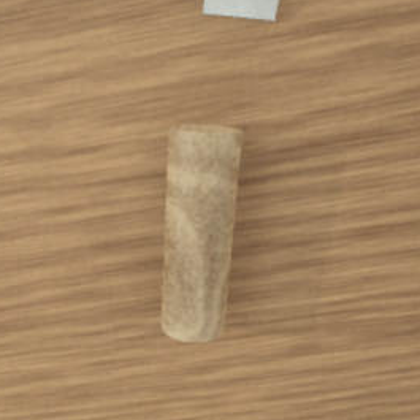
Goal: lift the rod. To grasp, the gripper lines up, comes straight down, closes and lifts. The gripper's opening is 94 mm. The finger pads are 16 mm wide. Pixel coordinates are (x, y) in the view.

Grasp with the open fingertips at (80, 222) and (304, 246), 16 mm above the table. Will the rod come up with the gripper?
Yes.
